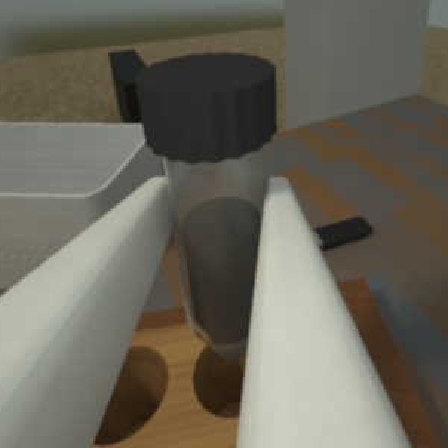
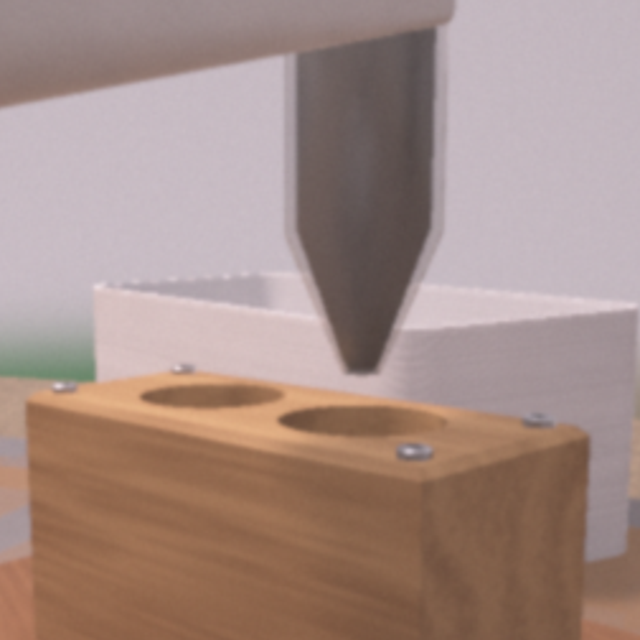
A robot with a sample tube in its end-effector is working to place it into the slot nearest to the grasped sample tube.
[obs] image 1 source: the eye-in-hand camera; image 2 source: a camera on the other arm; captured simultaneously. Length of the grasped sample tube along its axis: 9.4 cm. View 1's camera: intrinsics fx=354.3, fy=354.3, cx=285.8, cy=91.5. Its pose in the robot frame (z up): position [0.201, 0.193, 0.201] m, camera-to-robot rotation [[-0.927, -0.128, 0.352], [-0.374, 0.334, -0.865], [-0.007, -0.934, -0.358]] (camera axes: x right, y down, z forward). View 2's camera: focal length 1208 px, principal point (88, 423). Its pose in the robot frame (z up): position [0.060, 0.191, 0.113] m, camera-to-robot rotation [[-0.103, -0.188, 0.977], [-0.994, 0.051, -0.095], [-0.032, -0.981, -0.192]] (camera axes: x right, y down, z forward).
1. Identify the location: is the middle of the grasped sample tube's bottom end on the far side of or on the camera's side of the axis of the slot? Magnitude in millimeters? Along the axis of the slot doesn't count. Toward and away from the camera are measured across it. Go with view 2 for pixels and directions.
0 mm
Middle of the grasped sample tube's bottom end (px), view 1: (233, 352)
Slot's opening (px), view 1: (235, 368)
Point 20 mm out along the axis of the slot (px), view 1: (231, 325)
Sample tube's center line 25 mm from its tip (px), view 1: (228, 295)
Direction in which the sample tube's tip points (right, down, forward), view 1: [0.01, 0.93, 0.36]
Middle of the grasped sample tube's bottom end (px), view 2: (361, 372)
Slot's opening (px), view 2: (361, 420)
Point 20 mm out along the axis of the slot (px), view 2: (362, 294)
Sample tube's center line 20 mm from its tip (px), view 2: (362, 245)
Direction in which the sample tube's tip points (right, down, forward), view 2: [0.03, 0.98, 0.19]
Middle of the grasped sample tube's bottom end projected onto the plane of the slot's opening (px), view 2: (360, 419)
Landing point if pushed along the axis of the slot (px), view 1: (234, 368)
